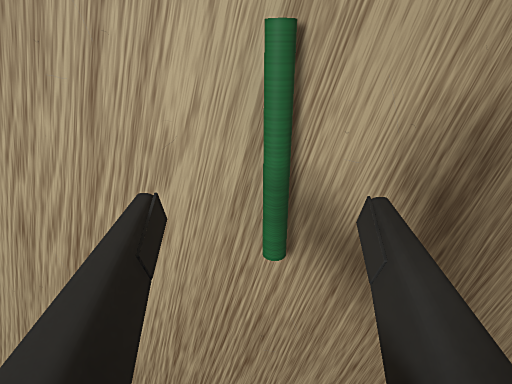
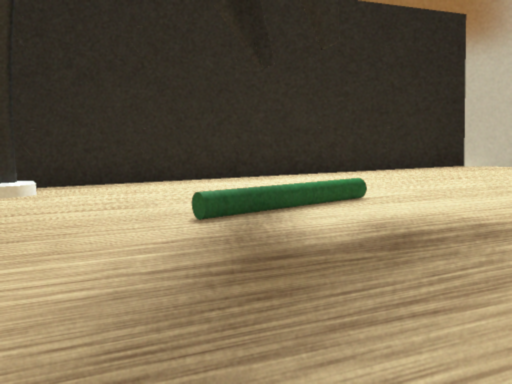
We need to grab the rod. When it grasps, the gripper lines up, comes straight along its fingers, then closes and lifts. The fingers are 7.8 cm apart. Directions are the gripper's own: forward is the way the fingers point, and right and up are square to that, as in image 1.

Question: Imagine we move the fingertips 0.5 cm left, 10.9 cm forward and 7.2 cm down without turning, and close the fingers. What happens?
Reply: It's held firmly, and lifts cleanly.

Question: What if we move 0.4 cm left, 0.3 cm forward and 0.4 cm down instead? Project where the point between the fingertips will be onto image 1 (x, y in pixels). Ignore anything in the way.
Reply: (252, 208)

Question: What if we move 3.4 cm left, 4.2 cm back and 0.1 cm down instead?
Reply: (150, 316)
